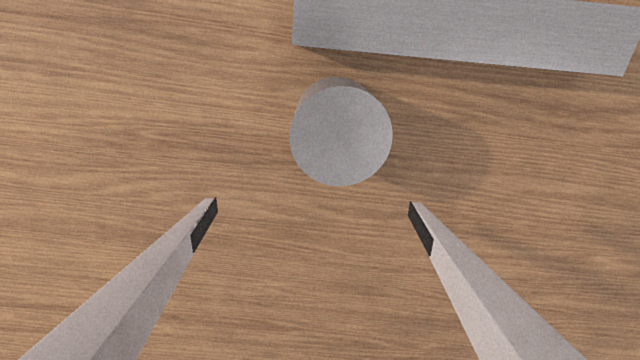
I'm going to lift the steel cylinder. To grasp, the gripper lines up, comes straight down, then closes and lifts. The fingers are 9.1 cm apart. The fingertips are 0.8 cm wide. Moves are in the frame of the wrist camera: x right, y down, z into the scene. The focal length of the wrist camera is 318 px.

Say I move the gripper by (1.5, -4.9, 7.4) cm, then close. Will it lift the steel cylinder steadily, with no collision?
Yes

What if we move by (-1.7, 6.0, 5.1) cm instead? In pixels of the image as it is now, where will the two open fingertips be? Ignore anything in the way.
(216, 293) and (360, 294)

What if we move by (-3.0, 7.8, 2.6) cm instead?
(178, 342) and (341, 343)

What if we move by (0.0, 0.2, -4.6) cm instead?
(172, 220) and (446, 225)

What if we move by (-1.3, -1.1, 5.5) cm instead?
(225, 180) and (365, 183)

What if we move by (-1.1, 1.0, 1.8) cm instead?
(208, 220) and (379, 223)

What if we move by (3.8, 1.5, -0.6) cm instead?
(295, 238) and (494, 241)

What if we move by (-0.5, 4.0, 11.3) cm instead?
(255, 241) and (365, 243)
